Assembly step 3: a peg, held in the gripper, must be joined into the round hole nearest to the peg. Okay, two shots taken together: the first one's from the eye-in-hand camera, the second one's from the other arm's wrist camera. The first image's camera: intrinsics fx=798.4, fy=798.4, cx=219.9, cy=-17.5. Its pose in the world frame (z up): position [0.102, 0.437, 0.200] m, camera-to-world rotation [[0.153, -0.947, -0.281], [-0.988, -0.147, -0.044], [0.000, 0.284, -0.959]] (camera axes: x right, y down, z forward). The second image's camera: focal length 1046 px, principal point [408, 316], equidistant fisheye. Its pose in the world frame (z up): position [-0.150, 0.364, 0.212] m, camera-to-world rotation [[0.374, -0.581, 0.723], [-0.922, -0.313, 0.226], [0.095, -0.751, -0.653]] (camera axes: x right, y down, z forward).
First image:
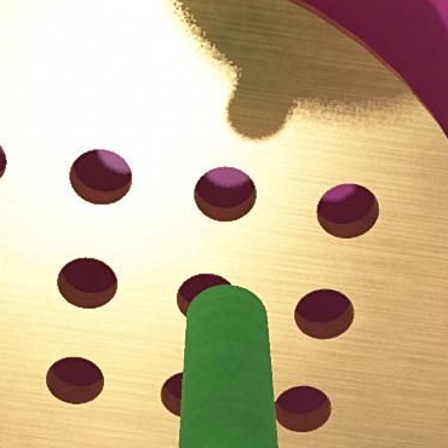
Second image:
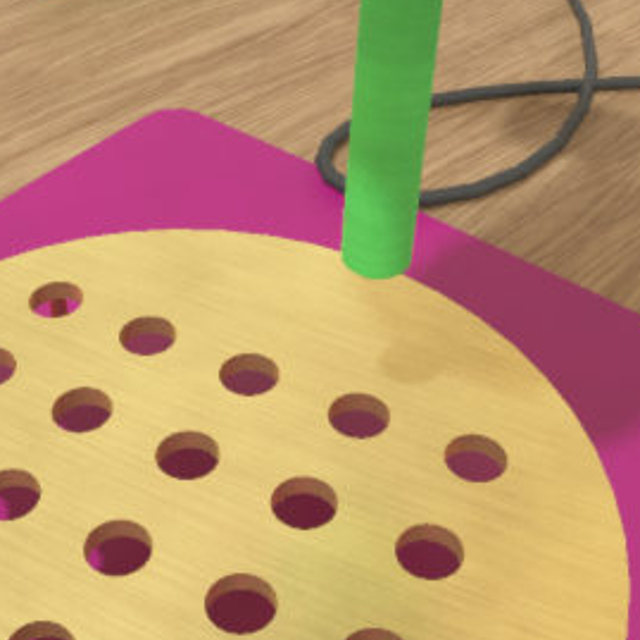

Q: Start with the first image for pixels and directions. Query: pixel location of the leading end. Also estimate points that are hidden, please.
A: [226, 315]
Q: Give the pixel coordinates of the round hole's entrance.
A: [225, 194]
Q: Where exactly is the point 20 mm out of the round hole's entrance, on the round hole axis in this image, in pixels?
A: [225, 247]
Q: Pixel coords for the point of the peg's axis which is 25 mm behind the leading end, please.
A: [228, 432]
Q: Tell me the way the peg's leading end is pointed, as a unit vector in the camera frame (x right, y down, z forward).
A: [0.00, -0.28, 0.96]
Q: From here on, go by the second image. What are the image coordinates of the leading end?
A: [375, 260]
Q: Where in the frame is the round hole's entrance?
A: [359, 415]
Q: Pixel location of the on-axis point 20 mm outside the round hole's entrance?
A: [365, 351]
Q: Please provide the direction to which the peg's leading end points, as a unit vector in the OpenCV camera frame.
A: [-0.10, 0.75, 0.65]
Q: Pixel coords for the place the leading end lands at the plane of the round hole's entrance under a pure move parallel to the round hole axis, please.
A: [361, 408]
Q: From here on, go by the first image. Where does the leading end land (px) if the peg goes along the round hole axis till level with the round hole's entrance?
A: [225, 185]
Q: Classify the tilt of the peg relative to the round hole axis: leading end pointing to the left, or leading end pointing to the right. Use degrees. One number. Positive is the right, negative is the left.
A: 0
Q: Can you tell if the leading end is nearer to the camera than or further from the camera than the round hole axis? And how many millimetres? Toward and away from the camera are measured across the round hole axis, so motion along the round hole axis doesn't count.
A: nearer, 2.2 mm
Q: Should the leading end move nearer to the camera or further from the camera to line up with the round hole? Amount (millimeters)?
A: further, 2.2 mm
